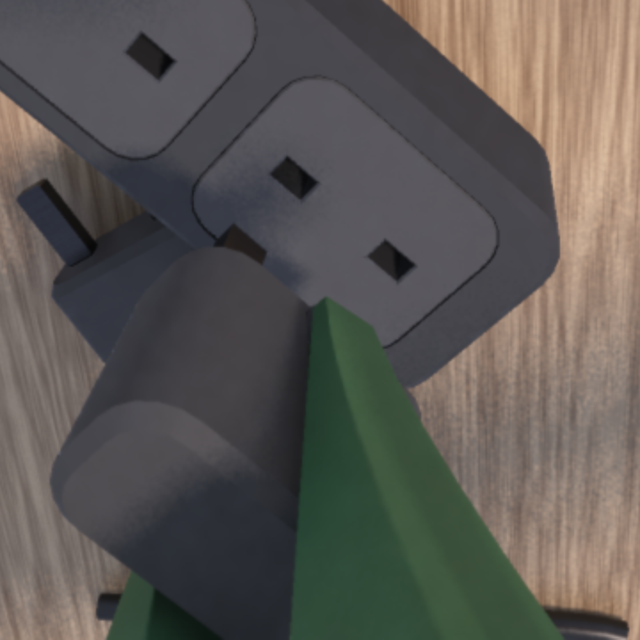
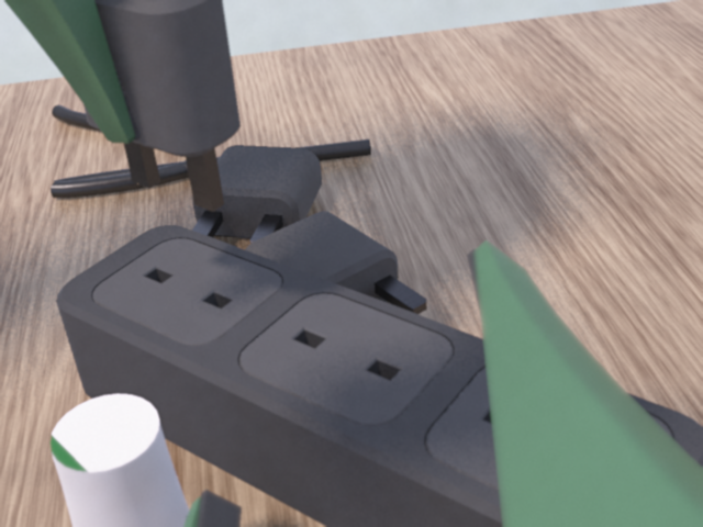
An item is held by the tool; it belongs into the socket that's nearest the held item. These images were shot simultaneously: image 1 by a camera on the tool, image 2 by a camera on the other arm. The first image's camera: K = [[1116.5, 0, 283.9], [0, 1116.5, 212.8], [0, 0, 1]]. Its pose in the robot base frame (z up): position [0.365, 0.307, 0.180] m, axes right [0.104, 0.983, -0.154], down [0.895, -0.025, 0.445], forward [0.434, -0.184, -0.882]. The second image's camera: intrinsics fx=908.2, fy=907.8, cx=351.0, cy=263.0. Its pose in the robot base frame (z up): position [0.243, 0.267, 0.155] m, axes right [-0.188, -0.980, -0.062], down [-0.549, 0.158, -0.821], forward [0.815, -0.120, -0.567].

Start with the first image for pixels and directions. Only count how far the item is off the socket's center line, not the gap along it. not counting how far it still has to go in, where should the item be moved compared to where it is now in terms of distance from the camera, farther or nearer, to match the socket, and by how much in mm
farther, 3.2 mm
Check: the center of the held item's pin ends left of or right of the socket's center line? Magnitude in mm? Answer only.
left, 3.6 mm
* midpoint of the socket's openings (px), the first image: (342, 221)
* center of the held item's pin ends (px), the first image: (300, 293)
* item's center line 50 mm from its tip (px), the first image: (231, 540)
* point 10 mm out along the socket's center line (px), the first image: (336, 249)
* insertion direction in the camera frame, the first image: [0.15, -0.45, 0.88]
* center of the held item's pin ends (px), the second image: (177, 194)
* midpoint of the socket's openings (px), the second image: (187, 286)
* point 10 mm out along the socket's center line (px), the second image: (181, 256)
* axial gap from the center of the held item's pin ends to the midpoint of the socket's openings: 30.7 mm
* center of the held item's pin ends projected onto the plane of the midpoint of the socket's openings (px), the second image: (197, 294)
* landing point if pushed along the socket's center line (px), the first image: (326, 199)
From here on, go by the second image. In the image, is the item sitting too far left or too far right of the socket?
Right
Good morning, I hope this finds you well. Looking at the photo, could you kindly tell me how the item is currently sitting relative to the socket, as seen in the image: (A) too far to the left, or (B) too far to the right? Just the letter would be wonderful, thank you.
B
